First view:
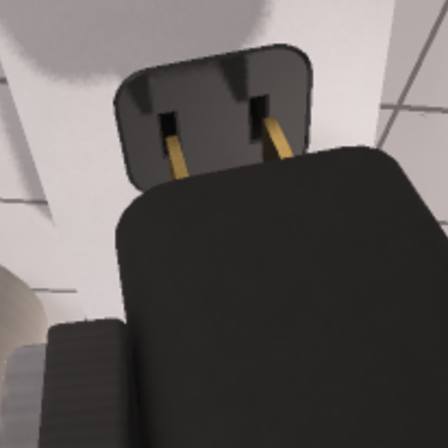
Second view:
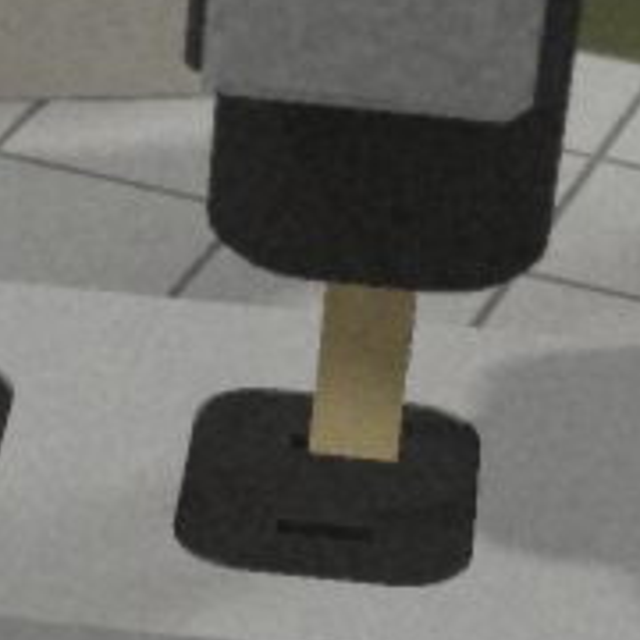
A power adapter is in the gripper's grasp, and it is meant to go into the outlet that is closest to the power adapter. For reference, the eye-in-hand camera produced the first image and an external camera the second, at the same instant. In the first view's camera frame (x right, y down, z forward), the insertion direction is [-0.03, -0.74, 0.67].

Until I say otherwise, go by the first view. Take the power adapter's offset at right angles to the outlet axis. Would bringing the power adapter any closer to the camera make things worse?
Yes

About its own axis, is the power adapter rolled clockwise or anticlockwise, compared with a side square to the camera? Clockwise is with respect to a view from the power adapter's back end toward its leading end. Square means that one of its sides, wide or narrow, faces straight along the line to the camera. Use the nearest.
clockwise

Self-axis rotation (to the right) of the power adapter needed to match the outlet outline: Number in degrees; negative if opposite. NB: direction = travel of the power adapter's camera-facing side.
-0.8
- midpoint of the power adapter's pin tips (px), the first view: [219, 145]
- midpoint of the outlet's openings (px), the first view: [214, 127]
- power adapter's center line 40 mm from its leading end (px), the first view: [311, 397]
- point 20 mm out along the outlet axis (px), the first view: [237, 221]
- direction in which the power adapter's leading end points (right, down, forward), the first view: [-0.09, -0.73, 0.68]
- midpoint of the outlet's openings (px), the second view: [330, 483]
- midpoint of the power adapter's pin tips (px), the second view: [360, 407]
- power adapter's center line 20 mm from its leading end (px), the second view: [386, 167]
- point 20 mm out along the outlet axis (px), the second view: [355, 241]
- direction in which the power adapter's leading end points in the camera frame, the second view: [-0.02, 0.77, 0.64]
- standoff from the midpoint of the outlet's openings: 6.6 mm
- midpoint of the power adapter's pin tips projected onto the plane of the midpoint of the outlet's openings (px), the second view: [351, 485]
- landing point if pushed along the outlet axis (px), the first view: [213, 118]
